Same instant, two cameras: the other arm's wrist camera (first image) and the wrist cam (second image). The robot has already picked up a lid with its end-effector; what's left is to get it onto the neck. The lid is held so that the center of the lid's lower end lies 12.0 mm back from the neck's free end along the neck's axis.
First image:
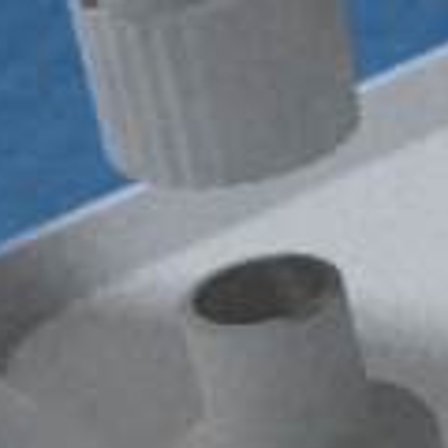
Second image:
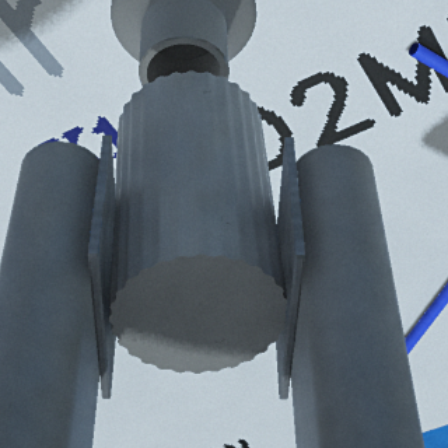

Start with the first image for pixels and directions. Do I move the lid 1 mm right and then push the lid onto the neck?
No. That move goes the wrong way. Tilt the lid's back end 2° left, pivoting on its leading end. Shift the lid 1 mm left. Then guide it straight on.
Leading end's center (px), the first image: (234, 131)
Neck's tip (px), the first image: (260, 290)
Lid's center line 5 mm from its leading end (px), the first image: (219, 61)
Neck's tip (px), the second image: (184, 74)
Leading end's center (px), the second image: (190, 129)
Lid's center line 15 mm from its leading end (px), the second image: (194, 217)
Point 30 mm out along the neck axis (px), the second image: (184, 246)
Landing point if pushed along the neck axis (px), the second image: (189, 68)
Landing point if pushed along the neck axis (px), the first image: (275, 290)
